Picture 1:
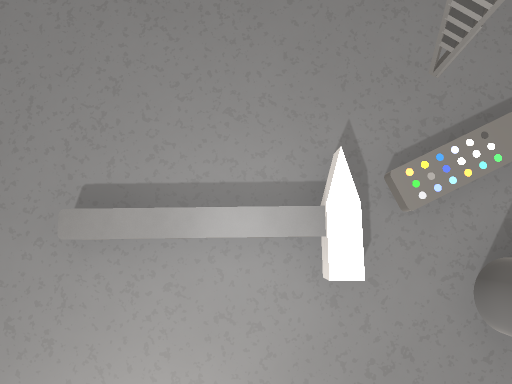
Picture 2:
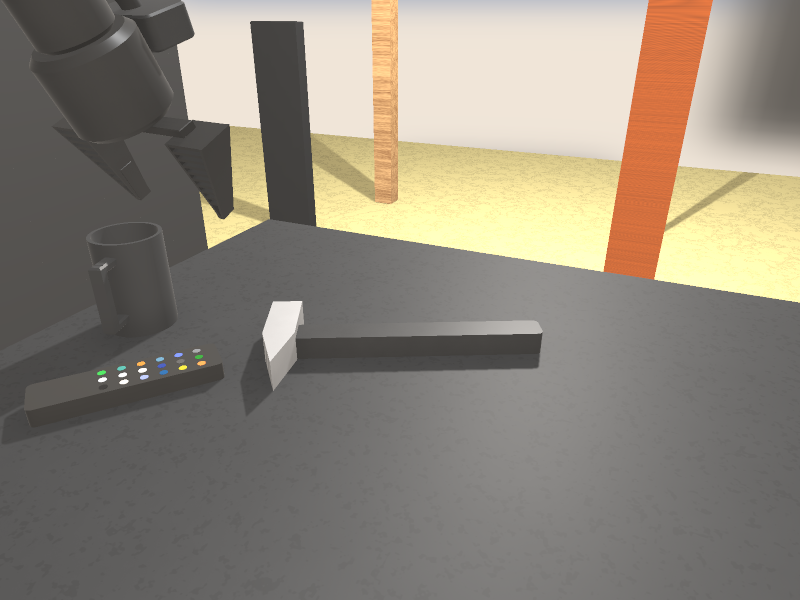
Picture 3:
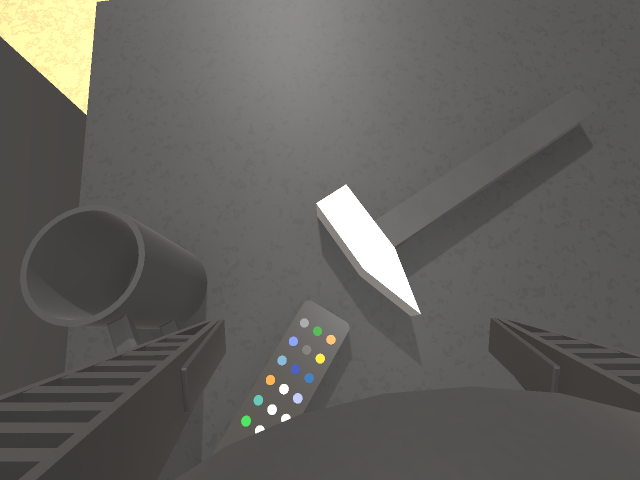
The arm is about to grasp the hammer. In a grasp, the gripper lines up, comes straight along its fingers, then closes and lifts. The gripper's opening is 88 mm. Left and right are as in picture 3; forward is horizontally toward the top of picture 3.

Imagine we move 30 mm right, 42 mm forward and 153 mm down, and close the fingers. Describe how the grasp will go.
It swings in the fingers, since they grip too far from its center of mass.

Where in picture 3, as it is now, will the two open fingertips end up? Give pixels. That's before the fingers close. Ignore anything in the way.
(321, 281) and (428, 280)

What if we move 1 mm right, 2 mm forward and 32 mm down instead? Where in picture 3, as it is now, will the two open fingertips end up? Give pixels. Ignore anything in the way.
(249, 331) and (454, 329)

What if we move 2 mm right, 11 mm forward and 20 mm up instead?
(215, 296) and (526, 294)
